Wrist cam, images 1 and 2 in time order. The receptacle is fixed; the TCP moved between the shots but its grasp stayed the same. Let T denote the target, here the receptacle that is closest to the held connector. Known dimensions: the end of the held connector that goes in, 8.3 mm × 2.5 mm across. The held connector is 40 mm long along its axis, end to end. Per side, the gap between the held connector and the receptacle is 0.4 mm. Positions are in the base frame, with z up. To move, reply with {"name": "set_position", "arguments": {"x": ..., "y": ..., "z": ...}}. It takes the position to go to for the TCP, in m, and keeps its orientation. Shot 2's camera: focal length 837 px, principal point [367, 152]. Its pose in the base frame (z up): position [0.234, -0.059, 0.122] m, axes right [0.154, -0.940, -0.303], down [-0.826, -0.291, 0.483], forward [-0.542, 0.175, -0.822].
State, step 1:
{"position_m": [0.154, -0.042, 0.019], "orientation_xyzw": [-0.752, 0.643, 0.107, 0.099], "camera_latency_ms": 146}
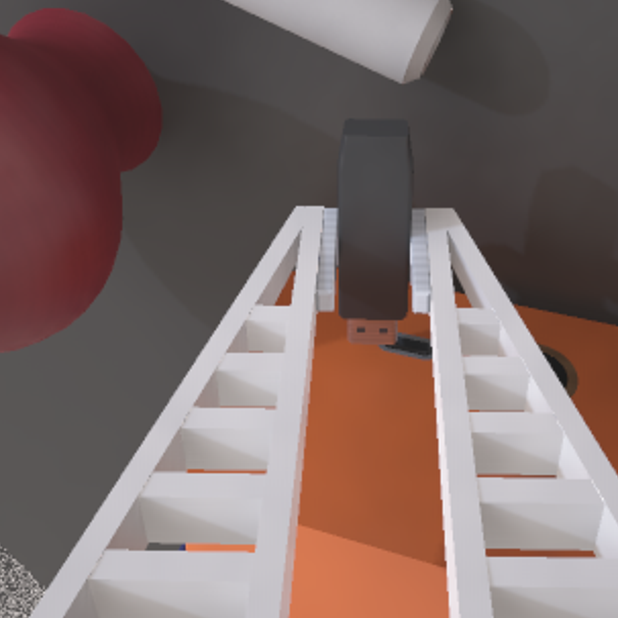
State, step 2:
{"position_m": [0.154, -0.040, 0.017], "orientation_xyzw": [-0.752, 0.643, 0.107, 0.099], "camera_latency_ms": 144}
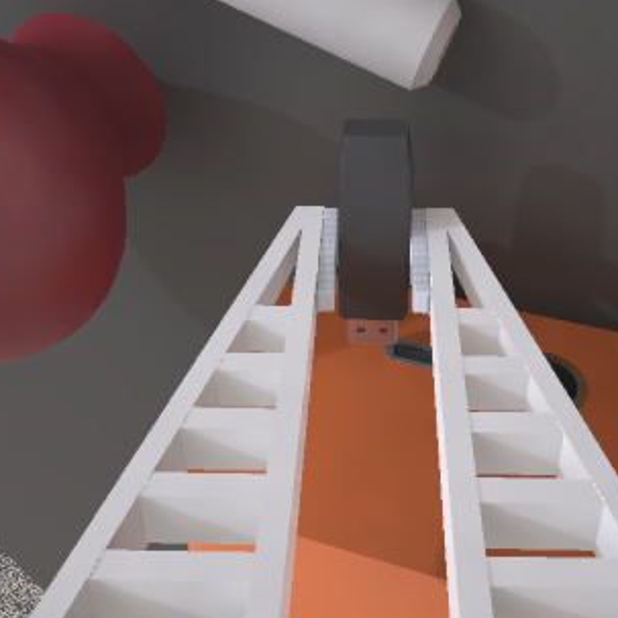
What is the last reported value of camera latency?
144 ms
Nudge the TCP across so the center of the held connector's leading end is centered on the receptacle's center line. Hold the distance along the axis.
{"name": "set_position", "arguments": {"x": 0.155, "y": -0.047, "z": 0.014}}
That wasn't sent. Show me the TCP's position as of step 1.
[0.154, -0.042, 0.019]
